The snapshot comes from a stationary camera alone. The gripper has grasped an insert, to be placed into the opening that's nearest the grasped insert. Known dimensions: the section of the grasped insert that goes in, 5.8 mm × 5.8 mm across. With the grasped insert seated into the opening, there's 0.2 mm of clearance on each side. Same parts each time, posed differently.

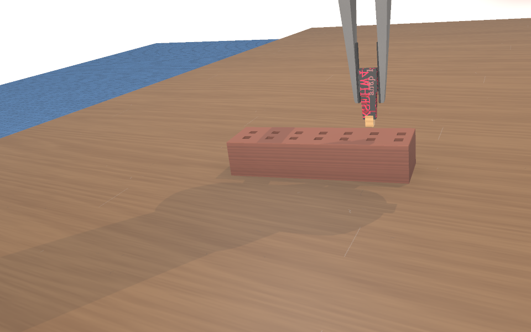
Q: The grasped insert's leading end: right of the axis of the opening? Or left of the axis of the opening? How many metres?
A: 0.0000 m
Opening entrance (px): [370, 139]
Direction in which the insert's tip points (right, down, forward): [0.11, 0.93, 0.36]
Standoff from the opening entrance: 0.0105 m

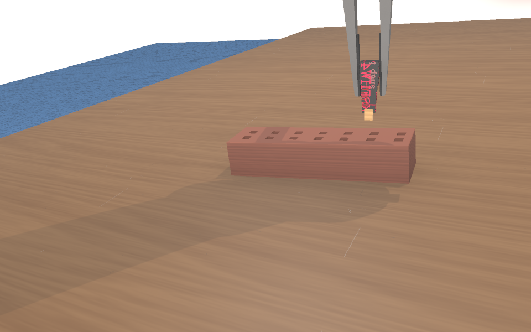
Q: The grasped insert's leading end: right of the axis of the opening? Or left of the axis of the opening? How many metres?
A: Left, 0.0009 m
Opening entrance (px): [370, 139]
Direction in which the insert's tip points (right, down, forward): [0.06, 0.92, 0.38]
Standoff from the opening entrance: 0.0163 m

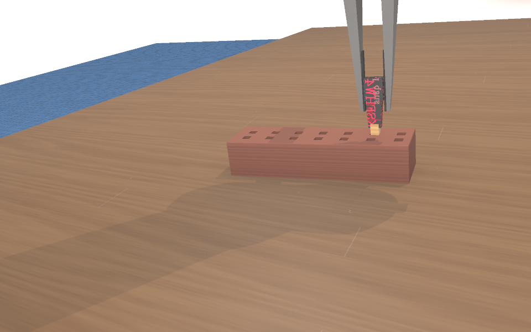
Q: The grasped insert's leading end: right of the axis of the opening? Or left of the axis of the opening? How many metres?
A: Right, 0.0034 m
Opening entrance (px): [370, 139]
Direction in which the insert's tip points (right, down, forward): [0.12, 0.91, 0.41]
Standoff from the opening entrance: 0.0052 m

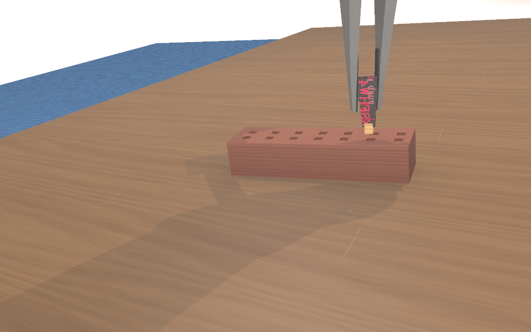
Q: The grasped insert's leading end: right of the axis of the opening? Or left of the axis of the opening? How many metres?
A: Left, 0.0010 m
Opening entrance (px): [370, 139]
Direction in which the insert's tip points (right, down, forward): [0.13, 0.87, 0.48]
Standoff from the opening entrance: 0.0069 m

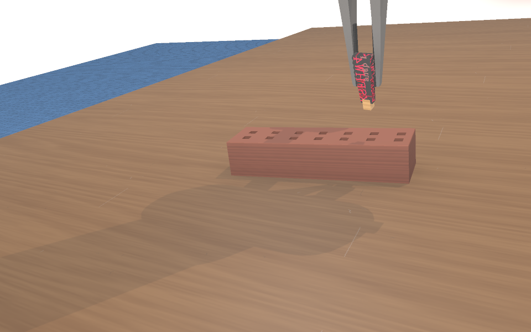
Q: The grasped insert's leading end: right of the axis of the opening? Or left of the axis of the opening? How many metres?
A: Left, 0.0004 m
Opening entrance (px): [370, 139]
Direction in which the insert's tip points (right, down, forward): [0.22, 0.79, 0.57]
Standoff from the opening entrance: 0.0242 m

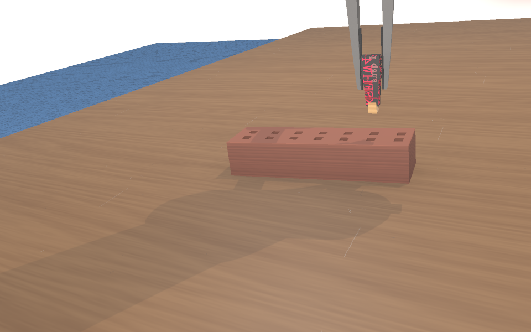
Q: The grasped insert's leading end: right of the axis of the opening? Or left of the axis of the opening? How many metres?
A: Right, 0.0027 m
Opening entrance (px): [370, 139]
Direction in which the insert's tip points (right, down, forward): [0.14, 0.88, 0.45]
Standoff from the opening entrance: 0.0203 m

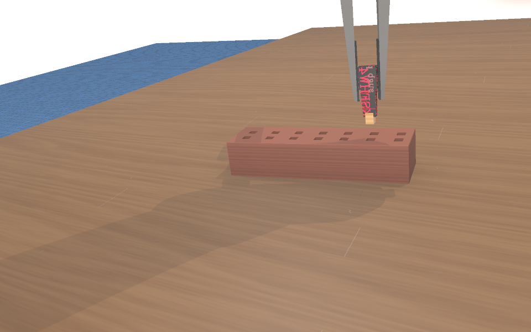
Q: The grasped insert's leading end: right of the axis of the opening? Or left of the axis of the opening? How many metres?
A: Right, 0.0004 m
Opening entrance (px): [370, 139]
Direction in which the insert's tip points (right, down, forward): [0.12, 0.94, 0.31]
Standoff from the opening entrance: 0.0116 m
